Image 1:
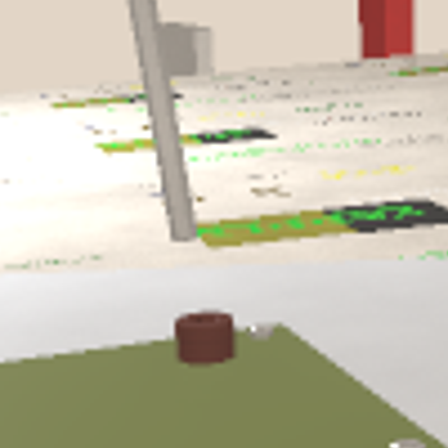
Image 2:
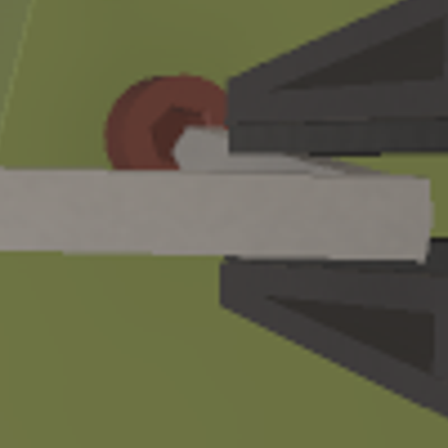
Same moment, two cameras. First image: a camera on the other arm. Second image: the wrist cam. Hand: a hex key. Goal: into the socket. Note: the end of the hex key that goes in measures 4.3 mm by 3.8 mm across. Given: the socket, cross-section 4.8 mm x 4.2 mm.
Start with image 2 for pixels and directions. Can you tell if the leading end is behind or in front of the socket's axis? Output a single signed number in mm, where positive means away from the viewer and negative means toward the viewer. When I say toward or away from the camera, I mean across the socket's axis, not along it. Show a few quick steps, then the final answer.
Image 2: leading end at (201,152), socket at (183,135)
Image 1: leading end at (185,241), socket at (204,319)
Let g be the gap along the axis, d the offset away from image 2's camera, and s the offset downward in image 2
s ≈ 1.2 mm
In image 2 it looks 1.3 mm out along the axis: 0.28 g + 0.96 d - 0.01 s = 1.3
In image 1 it looks 12.7 mm out along the axis: 0.97 g - 0.23 d - 0.12 s = 12.7
Solving: g = 12.7 mm, d = -2.3 mm
So: -2.3
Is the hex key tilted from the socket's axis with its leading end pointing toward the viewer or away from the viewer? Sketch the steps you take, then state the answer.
If it were straight, the hex key would be seen about 17° from end-on
It's seen about 7° from end-on
Its rear end leans 17 - 7 = 10° toward the viewer, so its leading end points away from the viewer
So: Away
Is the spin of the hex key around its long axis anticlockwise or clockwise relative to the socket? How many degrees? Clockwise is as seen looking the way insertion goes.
Anticlockwise, 13°
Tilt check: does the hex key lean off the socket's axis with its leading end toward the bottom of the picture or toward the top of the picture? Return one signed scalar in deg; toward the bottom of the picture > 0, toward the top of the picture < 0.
-2
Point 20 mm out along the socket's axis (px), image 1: (196,196)
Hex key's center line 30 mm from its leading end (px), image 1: (150,49)
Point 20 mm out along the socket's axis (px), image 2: (264,136)
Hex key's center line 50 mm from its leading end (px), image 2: (302,190)
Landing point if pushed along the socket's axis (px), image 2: (153,150)
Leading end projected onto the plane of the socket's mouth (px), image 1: (190,317)
